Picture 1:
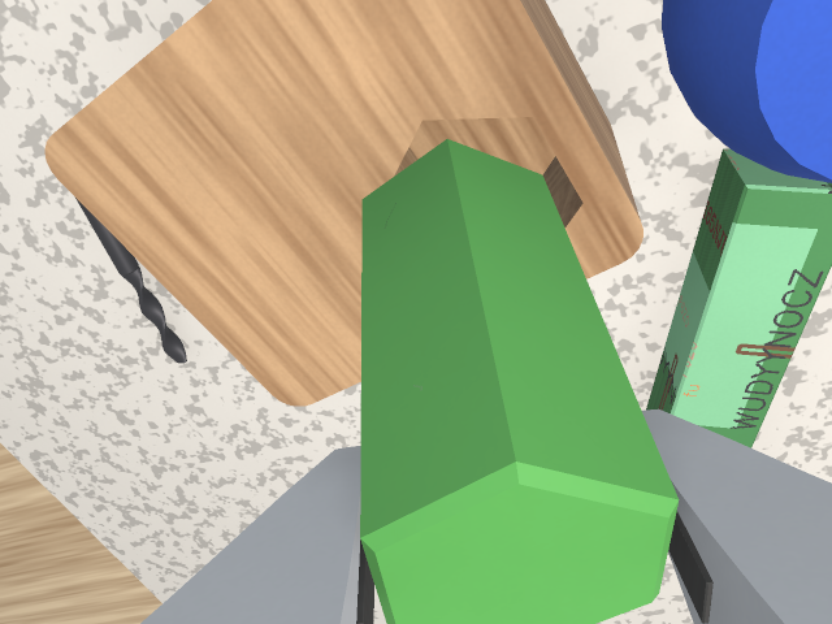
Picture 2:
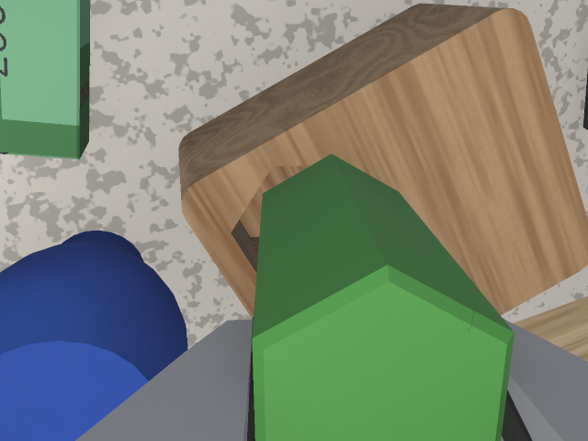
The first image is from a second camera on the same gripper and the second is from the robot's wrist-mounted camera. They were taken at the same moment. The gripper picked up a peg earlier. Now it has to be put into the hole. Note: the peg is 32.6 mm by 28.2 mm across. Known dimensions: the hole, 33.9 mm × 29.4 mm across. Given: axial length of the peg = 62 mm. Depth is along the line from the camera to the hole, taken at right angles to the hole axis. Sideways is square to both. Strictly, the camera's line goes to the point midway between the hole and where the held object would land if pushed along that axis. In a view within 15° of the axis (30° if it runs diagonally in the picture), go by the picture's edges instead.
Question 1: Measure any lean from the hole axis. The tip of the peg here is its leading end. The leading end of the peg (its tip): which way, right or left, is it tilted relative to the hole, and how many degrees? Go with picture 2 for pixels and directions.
Right, 6°

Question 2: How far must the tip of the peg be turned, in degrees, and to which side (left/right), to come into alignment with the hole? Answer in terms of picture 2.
6 degrees, left

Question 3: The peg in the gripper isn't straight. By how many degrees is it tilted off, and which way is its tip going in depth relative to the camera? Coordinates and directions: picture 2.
9°, tip away from the camera
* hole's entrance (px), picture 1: [479, 204]
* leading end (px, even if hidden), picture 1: [455, 227]
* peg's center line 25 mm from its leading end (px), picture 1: [474, 325]
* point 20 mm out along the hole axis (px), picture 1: [473, 268]
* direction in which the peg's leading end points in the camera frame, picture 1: [-0.06, -0.63, 0.77]
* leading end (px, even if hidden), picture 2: [329, 228]
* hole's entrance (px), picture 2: [308, 230]
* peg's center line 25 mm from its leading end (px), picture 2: [343, 274]
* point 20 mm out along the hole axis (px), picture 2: [331, 271]
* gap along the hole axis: 4 mm
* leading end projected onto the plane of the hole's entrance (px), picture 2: [325, 221]
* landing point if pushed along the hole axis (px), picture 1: [457, 215]

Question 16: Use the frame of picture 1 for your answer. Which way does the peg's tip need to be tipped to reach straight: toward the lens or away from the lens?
Away from the lens, by 3°.

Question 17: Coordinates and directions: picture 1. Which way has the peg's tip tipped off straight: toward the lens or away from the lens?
Toward the lens, by 3°.
